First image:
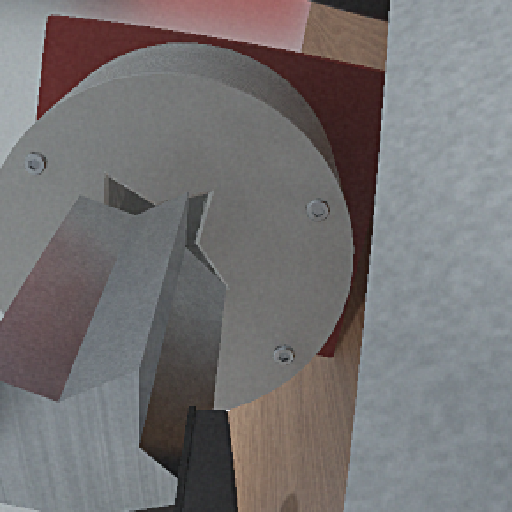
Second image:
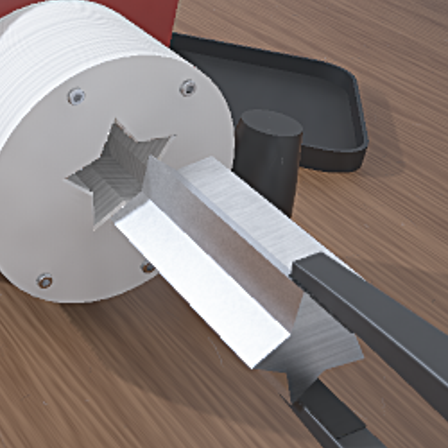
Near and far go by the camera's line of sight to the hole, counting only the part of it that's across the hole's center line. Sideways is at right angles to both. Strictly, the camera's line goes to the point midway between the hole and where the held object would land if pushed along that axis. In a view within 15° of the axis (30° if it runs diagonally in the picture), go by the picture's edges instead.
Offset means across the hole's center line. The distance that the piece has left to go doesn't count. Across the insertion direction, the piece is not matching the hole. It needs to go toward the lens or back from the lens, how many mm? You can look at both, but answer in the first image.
Back from the lens, 5 mm.

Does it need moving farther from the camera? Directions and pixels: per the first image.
Yes.

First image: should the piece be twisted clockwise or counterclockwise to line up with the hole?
clockwise

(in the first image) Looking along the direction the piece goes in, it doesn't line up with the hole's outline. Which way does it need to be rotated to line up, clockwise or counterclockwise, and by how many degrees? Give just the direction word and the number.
clockwise 11.3
